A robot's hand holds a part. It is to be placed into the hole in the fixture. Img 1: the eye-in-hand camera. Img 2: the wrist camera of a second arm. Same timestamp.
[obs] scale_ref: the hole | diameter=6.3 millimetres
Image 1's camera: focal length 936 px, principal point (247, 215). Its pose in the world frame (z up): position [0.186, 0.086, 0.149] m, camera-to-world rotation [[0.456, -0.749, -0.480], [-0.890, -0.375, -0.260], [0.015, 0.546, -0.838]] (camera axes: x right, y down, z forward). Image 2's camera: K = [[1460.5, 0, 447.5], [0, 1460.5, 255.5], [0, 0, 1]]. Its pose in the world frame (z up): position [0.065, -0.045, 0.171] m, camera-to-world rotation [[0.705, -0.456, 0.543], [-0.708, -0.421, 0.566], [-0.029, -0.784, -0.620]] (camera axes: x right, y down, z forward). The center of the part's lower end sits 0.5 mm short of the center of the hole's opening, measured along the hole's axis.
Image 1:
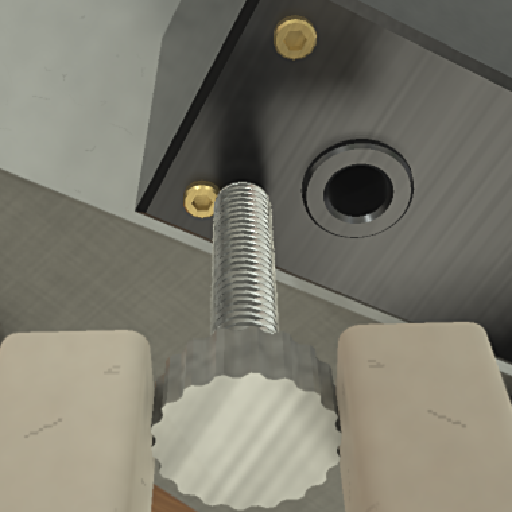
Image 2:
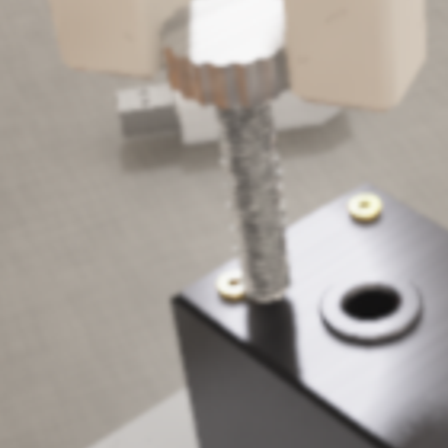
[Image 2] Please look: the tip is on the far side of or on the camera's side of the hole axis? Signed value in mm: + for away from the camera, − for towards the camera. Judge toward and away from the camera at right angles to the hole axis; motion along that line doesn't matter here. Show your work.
Image 2: tip at (267, 284), hole at (370, 302)
Image 1: tip at (242, 204), hole at (358, 194)
Let g be the gap along the axis, d the offset away from image 2's camera, and s the offset to the right in image 2
s ≈ -11.3 mm
In image 2 it looks 2.9 mm out along the axis: 0.77 g + 0.64 d + 0.03 s = 2.9
In image 1 it looks -1.5 mm out along the axis: 0.54 g - 0.82 d - 0.17 s = -1.5
Solving: g = 0.5 mm, d = 4.5 mm
So: 4.5
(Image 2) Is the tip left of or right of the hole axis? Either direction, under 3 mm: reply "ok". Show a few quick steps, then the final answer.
Tip at (267, 284), hole at (370, 302)
Gap along the axis ≈ 0.5 mm
Pushed straight in, it lands at (267, 288)
Its miss has a component of 100.5 px left
Scale that way ≈ 8.9 px/mm
Offset = 100.5 / 8.9 = 11.3 mm
So: Left
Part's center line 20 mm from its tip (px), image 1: (244, 329)
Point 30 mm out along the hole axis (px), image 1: (402, 399)
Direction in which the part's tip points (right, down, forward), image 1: [-0.01, -0.55, 0.84]
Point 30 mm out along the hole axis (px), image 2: (351, 70)
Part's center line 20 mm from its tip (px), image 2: (247, 137)
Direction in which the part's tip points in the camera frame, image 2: [0.03, 0.78, 0.62]
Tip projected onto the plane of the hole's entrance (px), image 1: (242, 202)
